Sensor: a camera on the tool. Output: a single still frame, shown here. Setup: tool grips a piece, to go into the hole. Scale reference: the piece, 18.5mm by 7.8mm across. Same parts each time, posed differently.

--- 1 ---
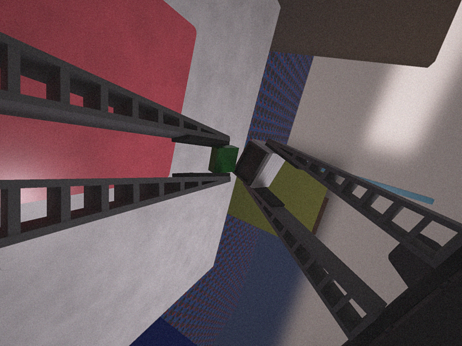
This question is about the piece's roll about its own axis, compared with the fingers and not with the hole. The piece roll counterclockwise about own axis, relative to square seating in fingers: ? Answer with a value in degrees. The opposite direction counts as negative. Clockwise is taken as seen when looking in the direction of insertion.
-22
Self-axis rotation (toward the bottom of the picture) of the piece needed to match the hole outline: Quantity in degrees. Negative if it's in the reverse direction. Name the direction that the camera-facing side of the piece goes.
15
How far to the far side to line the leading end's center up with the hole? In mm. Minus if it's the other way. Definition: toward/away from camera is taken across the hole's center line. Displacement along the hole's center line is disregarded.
-5
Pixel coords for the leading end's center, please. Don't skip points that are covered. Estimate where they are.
[233, 158]
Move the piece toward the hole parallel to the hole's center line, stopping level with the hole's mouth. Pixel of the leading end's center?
[243, 159]

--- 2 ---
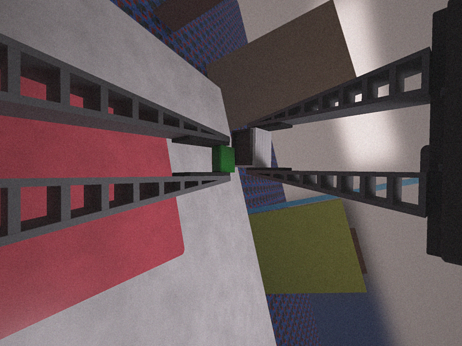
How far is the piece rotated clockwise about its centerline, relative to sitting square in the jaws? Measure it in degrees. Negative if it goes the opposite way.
0
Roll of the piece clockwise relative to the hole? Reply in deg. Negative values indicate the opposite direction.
-2
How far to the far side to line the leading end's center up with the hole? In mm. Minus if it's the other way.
6
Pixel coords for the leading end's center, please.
[230, 160]
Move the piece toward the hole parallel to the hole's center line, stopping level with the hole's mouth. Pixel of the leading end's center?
[244, 161]

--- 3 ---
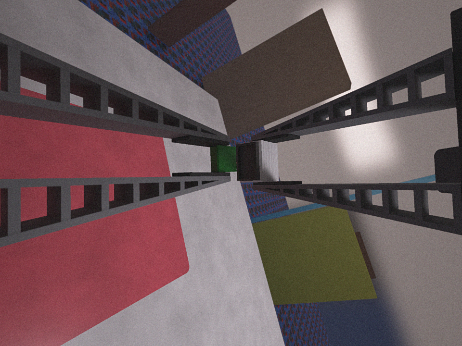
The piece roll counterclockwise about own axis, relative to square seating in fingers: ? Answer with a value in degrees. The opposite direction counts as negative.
0
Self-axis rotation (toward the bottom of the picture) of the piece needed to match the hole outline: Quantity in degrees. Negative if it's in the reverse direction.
-1
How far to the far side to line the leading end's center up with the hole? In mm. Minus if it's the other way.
-3
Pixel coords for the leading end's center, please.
[232, 159]
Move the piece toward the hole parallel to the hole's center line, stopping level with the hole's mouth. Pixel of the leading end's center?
[242, 160]
